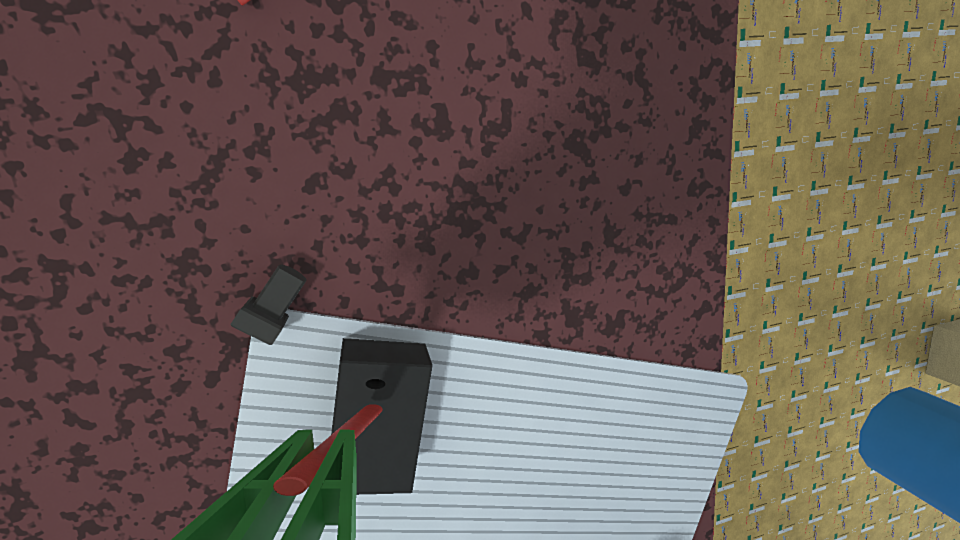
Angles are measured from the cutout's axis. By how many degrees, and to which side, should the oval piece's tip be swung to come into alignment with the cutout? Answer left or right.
14 degrees, left

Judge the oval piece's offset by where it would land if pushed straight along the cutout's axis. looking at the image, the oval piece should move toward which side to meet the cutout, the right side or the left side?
the right side

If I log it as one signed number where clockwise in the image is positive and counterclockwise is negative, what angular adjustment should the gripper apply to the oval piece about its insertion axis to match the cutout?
8°

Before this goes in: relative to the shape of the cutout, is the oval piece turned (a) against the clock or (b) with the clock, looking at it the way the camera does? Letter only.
a

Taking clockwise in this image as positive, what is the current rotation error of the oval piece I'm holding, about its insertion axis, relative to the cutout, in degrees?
-8°

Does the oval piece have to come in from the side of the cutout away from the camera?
Yes

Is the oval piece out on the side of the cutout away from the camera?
Yes

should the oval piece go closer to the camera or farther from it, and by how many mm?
closer to the camera, 8 mm

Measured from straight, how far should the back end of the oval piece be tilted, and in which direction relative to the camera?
19°, away from the camera

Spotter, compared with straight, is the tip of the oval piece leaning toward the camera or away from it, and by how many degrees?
Away from the camera, 19°

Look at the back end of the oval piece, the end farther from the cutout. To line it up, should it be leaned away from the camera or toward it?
Away
